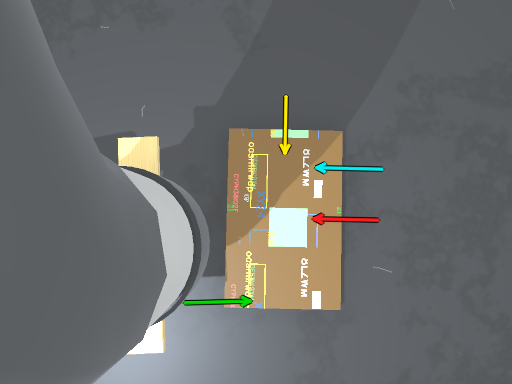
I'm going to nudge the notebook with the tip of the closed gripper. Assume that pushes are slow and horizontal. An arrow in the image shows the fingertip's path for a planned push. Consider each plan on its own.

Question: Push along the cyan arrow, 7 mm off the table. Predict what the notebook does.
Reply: It slides, and turns counterclockwise by about 15° (seen from above).

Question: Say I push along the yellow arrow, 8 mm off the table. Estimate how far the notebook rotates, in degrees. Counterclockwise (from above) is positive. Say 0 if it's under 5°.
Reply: 0

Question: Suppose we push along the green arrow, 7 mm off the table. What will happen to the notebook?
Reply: It slides, and turns counterclockwise by about 15° (seen from above).
